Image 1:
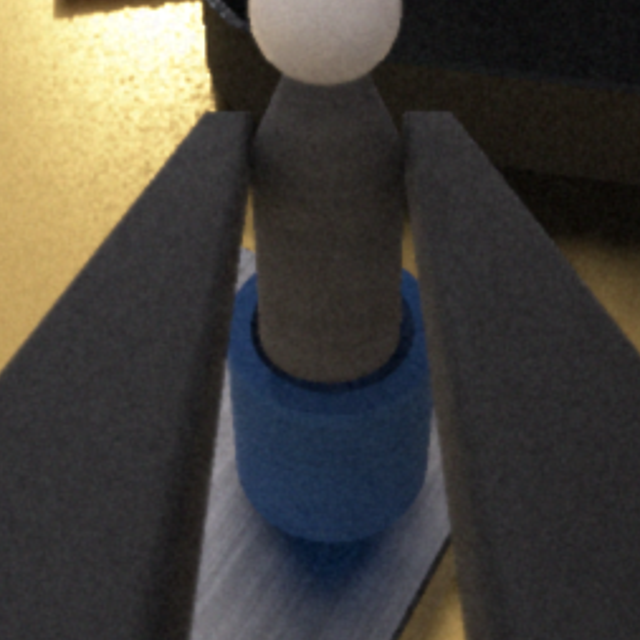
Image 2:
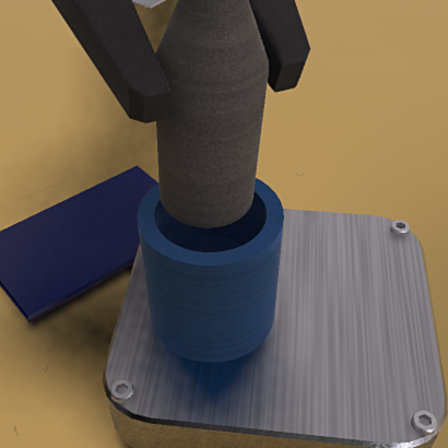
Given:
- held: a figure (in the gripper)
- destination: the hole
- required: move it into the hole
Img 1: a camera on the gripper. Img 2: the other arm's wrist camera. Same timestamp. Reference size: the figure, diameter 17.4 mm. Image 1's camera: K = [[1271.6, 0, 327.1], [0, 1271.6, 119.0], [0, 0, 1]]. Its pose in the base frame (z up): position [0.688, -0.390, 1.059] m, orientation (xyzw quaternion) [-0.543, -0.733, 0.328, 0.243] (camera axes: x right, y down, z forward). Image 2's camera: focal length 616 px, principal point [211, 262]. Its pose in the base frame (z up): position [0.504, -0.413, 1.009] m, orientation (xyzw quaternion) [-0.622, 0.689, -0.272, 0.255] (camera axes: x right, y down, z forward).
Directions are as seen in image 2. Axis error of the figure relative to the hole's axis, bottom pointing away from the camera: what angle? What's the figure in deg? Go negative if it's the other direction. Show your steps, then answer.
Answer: Bottom at [206, 194]
30 mm back along its center line: [211, 50]
If it were straight, that would be at [202, 41]
The difference has a component of 8.2 px toward the camera
At about 3.21 px/mm, that's 8.2 / 3.21 = 2.6 mm
Its rear end leans asin(2.6 / 30) = 5° that way, so its bottom points away from the camera
Final answer: 5
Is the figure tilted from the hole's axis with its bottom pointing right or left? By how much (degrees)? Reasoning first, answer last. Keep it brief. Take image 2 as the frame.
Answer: Bottom at [206, 194]
30 mm back along its center line: [211, 50]
If it were straight, that would be at [202, 41]
The difference has a component of 9.2 px right
At about 6.7 px/mm, that's 9.2 / 6.7 = 1.4 mm
Its rear end leans asin(1.4 / 30) = 3° that way, so its bottom points left
Final answer: 3° left
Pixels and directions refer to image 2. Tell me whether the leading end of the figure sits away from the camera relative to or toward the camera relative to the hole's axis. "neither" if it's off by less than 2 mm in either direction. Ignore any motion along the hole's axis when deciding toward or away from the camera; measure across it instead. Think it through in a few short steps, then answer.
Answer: Image 2: bottom at [206, 194], hole at [210, 212]
Image 1: bottom at [329, 332], hole at [332, 325]
Let g be the gap along the axis, d the offset away from image 2's camera, and s the offset to the right in image 2
s ≈ -0.7 mm
In image 2 it looks 3.3 mm out along the axis: 0.75 g + 0.66 d = 3.3
In image 1 it looks -0.8 mm out along the axis: 0.63 g - 0.72 d + 0.28 s = -0.8
Solving: g = 2.1 mm, d = 2.6 mm
Final answer: Away
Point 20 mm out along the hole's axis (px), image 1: [332, 215]
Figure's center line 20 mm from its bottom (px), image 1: [328, 209]
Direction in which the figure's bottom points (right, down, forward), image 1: [0.01, 0.81, 0.59]
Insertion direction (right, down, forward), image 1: [0.00, 0.75, 0.67]
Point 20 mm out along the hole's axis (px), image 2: [208, 119]
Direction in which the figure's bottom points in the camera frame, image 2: [-0.03, 0.63, 0.78]
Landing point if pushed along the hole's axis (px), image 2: [206, 203]
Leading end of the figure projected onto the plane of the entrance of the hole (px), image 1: [329, 342]
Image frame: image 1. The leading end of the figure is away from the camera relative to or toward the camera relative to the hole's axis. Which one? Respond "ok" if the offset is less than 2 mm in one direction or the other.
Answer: Toward
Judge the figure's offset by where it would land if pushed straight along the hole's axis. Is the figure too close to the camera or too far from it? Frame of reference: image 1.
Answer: Too close
